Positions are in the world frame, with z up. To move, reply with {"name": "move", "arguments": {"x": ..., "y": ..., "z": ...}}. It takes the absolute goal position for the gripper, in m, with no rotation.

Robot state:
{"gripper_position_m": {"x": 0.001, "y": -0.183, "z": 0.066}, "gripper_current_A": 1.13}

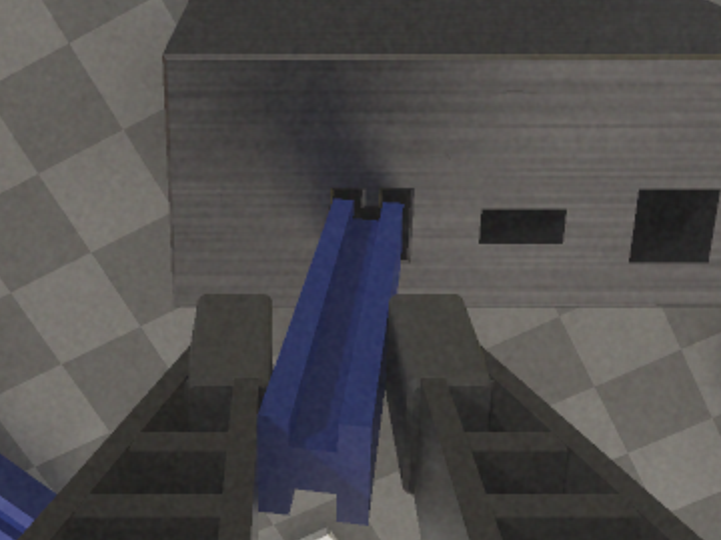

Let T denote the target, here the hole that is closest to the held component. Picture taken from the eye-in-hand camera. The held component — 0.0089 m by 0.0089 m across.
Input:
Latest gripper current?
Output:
1.13 A
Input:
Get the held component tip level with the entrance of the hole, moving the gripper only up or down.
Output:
{"name": "move", "arguments": {"x": 0.001, "y": -0.183, "z": 0.064}}
